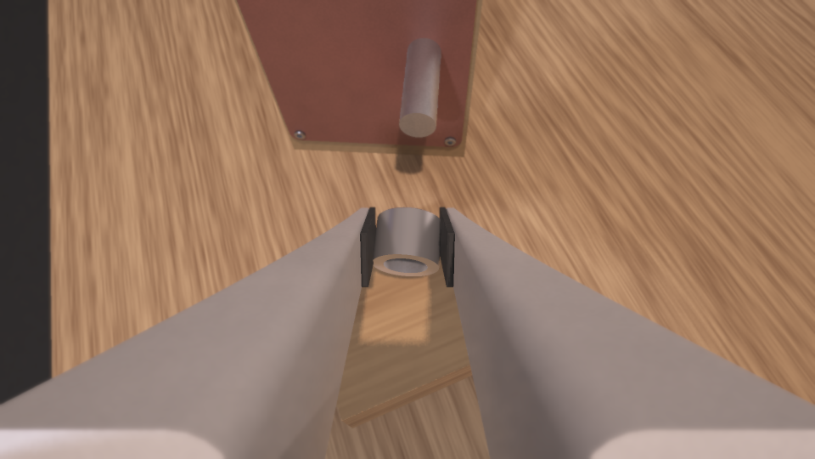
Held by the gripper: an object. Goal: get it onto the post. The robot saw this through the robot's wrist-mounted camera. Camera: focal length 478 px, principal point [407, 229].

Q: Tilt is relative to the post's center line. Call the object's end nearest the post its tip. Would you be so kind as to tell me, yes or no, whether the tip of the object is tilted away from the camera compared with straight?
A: No
